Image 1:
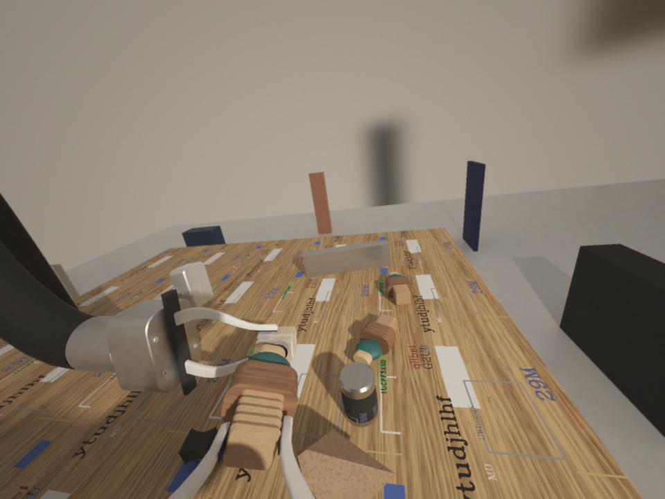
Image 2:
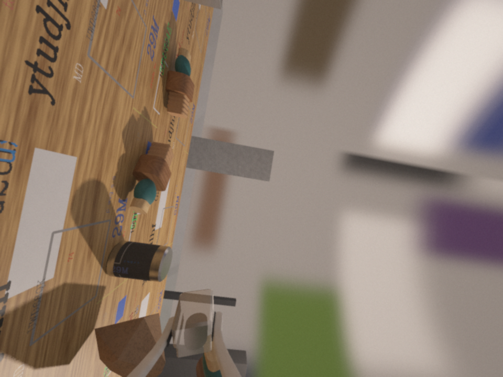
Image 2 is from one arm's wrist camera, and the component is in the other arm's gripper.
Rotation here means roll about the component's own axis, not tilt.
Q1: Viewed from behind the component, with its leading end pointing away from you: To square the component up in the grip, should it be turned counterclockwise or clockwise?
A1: Counterclockwise
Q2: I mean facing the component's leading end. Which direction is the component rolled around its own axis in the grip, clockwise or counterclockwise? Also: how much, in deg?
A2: Counterclockwise, 16 degrees
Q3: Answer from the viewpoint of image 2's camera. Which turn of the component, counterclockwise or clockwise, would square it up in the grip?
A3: Clockwise
